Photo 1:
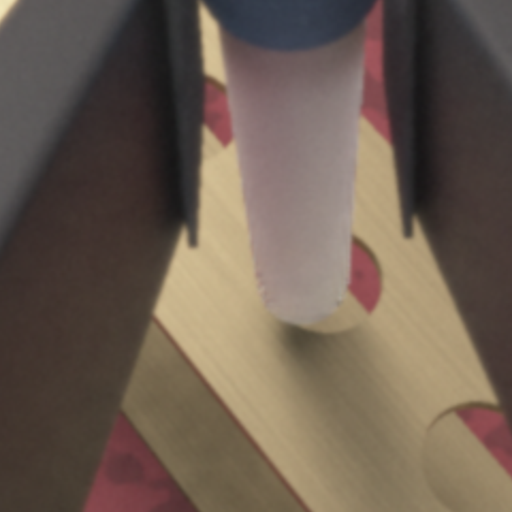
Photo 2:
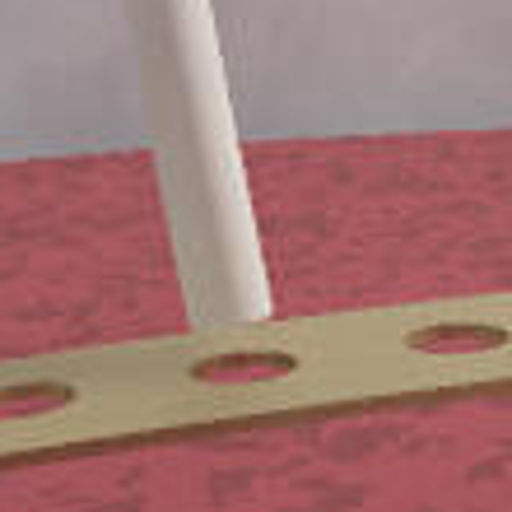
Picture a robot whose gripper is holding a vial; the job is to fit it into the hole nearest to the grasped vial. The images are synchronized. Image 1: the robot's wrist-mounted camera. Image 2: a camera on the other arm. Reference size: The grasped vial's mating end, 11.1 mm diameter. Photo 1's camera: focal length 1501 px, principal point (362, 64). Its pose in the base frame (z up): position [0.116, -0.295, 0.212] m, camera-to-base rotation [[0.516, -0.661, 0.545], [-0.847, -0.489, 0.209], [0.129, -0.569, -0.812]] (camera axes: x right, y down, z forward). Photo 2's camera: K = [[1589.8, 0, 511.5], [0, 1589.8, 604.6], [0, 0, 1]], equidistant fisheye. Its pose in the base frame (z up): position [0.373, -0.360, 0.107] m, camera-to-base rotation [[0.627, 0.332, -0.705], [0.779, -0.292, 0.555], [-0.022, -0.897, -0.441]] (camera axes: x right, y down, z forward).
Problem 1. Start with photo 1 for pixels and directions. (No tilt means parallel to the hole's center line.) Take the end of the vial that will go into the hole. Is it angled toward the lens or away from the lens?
Away from the lens

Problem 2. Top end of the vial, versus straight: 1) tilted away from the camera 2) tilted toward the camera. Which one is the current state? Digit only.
2

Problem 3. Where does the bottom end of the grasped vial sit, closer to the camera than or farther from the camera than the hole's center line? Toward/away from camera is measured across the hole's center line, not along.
Closer

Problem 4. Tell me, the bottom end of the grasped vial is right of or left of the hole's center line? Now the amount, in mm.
Left, 3 mm

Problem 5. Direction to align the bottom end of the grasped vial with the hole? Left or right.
Right

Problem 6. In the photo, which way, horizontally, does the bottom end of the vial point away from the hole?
Right

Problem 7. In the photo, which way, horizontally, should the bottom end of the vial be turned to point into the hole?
Left
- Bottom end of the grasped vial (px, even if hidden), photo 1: (302, 280)
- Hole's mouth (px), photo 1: (324, 278)
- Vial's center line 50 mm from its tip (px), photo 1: (296, 137)
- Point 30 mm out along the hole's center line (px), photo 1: (355, 151)
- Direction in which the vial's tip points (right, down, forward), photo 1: [-0.03, 0.39, 0.92]
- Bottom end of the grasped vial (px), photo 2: (232, 324)
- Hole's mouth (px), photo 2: (243, 366)
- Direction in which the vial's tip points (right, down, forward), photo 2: [0.19, 0.94, 0.28]
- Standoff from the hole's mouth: 5 mm
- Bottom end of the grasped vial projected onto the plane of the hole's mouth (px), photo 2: (235, 358)
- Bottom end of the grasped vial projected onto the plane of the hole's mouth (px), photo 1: (298, 298)

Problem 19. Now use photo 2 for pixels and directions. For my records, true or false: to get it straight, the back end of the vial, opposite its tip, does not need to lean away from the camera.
True

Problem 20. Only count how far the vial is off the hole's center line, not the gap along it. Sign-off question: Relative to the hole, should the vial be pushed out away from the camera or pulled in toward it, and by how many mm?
In toward the camera, 4 mm
